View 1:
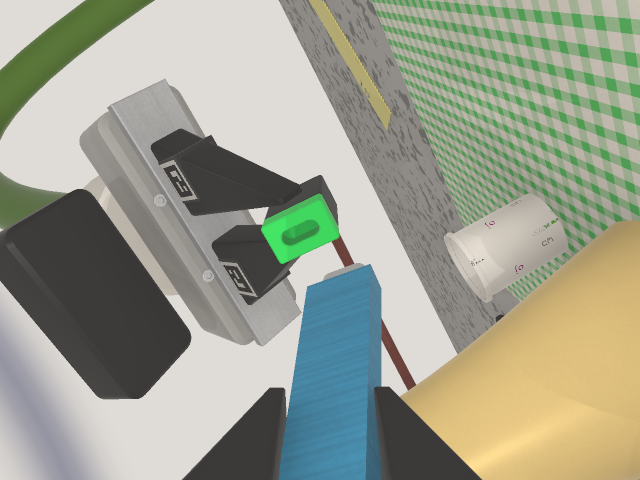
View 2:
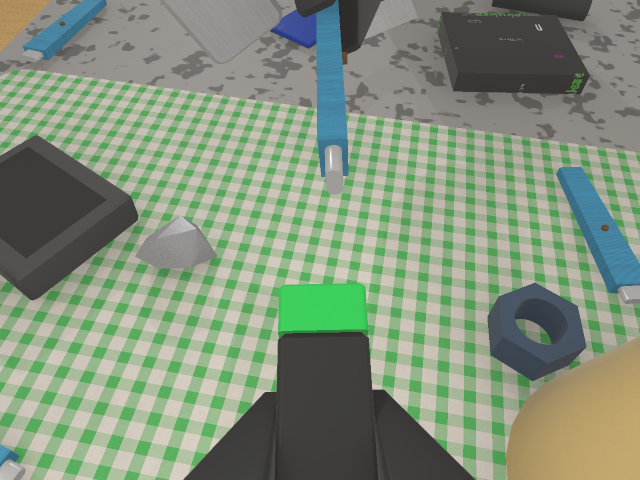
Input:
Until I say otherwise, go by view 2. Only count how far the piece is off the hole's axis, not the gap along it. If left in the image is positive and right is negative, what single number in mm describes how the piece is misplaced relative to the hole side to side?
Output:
-2.6 mm
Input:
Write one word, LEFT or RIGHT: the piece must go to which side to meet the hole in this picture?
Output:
LEFT
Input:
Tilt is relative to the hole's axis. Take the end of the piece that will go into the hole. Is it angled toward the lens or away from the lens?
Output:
Away from the lens
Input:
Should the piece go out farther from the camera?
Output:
No
